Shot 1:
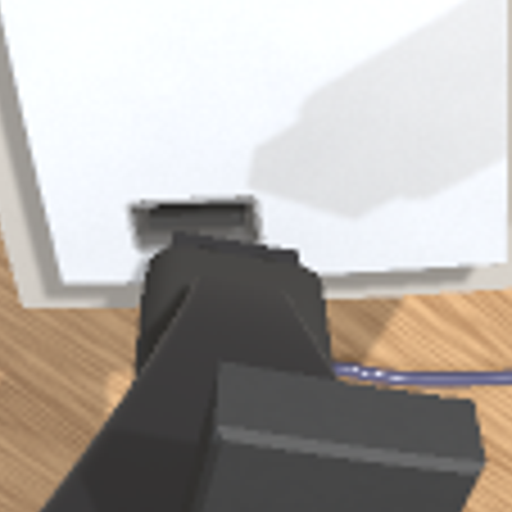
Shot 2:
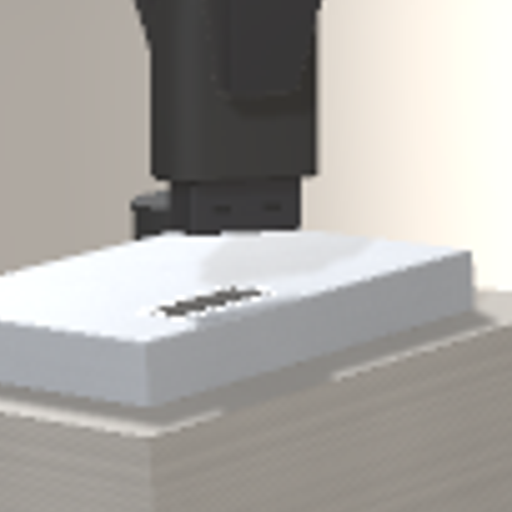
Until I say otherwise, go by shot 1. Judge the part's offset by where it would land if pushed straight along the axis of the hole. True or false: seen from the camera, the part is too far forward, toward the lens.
True
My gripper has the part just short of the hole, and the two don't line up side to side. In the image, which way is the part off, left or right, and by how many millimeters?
Right, 6.1 mm
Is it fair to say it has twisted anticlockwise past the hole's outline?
No
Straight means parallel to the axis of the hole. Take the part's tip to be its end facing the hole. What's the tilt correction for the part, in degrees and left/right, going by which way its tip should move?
5° right
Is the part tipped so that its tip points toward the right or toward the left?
Its tip points toward the left.
